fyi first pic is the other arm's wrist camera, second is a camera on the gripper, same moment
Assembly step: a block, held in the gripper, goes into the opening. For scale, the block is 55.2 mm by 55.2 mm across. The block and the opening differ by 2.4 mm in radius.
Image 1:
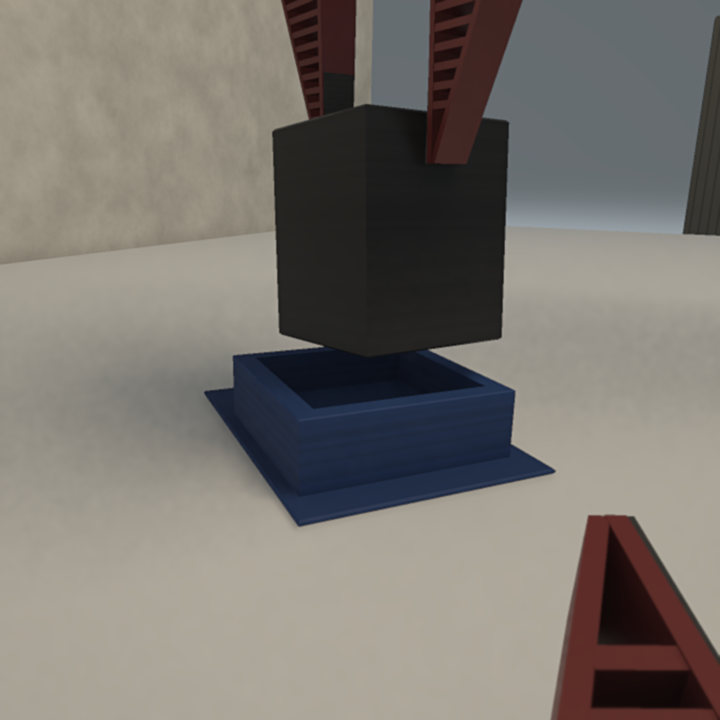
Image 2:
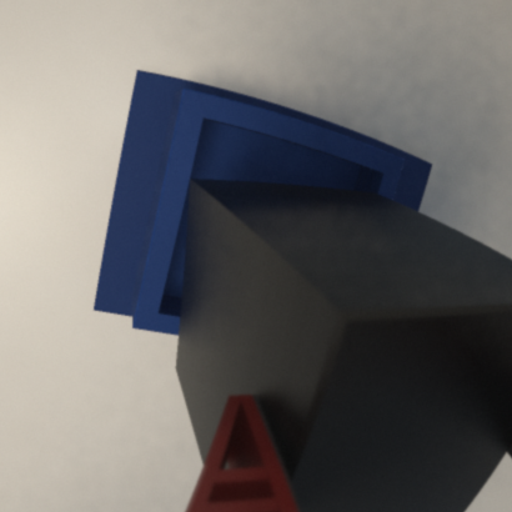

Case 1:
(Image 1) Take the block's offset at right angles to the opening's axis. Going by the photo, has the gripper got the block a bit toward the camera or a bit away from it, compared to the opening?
A bit away from the camera, 3 mm.
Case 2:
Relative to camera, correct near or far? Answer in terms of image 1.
Near
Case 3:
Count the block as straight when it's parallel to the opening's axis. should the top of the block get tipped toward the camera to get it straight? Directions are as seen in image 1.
yes
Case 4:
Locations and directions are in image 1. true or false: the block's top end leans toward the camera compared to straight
false
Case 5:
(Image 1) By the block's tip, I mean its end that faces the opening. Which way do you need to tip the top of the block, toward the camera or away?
toward
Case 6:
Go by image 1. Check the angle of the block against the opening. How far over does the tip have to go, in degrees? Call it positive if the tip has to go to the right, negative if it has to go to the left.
-2°
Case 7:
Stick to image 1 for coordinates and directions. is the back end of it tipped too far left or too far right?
left
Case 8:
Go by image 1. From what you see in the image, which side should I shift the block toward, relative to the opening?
The left
